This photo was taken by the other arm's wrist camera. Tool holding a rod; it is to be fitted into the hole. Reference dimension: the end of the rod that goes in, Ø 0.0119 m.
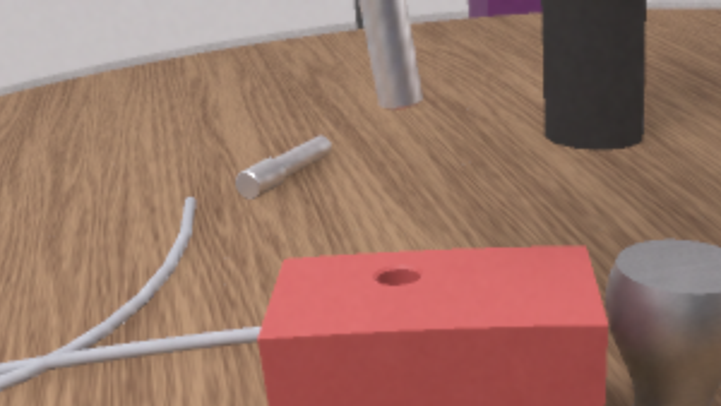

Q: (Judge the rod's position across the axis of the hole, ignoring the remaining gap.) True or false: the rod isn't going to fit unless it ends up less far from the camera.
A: True
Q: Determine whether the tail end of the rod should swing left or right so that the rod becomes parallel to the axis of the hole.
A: right
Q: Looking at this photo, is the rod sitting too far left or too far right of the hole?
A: It's sitting too far right.
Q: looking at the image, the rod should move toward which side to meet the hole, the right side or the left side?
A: the left side
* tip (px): (401, 104)
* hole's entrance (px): (398, 274)
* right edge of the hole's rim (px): (420, 273)
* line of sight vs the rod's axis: 75°
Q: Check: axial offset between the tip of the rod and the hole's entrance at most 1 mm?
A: no
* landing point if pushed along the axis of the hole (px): (412, 256)
